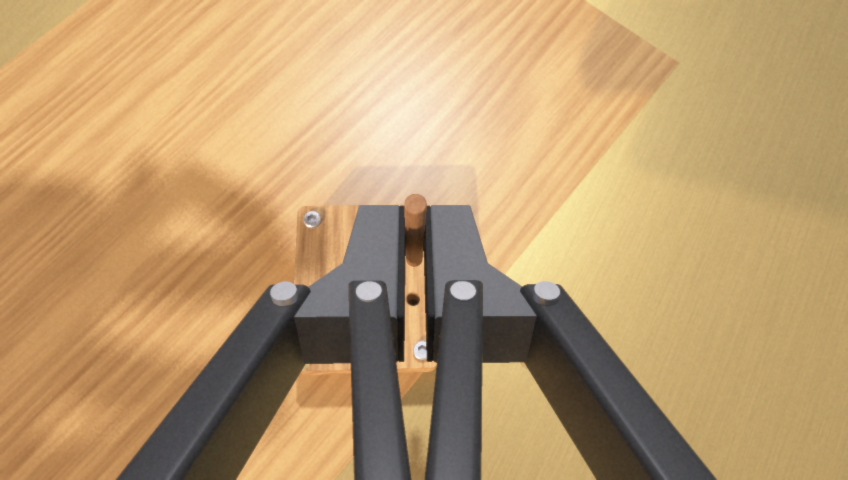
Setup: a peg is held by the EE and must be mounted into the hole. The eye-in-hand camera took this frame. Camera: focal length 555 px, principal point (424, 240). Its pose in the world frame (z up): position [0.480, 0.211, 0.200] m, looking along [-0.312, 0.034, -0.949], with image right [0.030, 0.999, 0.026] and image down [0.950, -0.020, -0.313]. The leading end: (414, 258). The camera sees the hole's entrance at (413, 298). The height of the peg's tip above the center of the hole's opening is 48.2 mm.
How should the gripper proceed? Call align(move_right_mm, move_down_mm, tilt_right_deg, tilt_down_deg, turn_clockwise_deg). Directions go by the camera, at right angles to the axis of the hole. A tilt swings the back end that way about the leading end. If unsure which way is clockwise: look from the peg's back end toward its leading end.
align(0.1, 0.0, 0, 0, 0)
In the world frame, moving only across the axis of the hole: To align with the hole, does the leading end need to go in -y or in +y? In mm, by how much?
+y, 0.1 mm
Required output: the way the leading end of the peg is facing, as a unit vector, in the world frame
[0.01, 0.00, -1.00]
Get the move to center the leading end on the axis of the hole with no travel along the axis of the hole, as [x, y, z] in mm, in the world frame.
[0.0, 0.1, 0.0]
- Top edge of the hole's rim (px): (413, 292)
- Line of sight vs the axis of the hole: 12°
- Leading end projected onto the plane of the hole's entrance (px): (412, 299)
